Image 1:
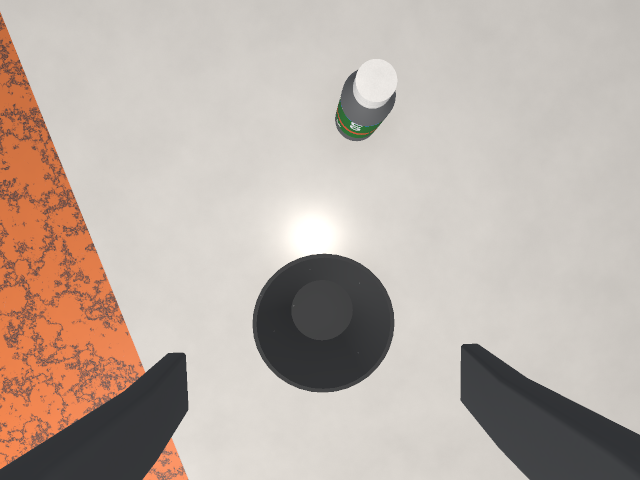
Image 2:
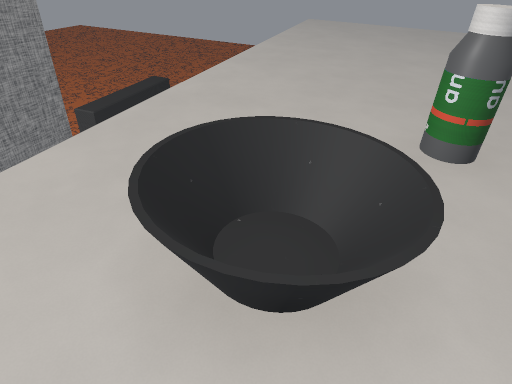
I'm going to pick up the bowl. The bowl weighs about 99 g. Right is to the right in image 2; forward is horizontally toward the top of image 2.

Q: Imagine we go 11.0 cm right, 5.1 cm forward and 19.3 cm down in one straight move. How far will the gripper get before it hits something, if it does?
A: All the way
